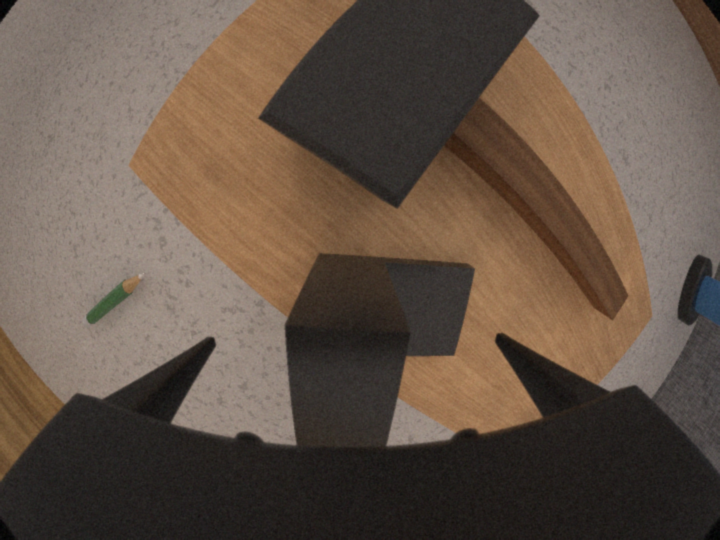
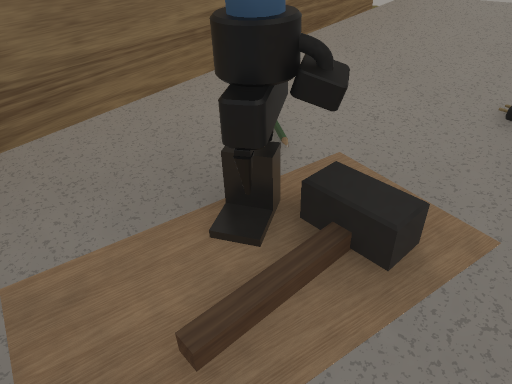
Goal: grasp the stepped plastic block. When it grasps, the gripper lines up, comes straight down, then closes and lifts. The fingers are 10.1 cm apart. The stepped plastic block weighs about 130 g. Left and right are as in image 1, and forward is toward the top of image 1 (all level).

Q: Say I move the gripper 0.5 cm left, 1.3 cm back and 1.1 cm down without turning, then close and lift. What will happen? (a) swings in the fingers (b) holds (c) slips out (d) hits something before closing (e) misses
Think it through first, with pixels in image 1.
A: Open fingertips: (223, 351) and (466, 350)
Their height above the table: 4.3 cm
Way in: clear.
The fingers overlap it by 2.9 cm from their tips.
Width at the pads: 3.1 cm
Once gripped, the pads press on it about 5° from head-on.
Weight: about 130 g
Center of mass: (360, 334), 0.8 cm horizontally from the middle of where it's gripped
The pads can hold that.
Answer: b
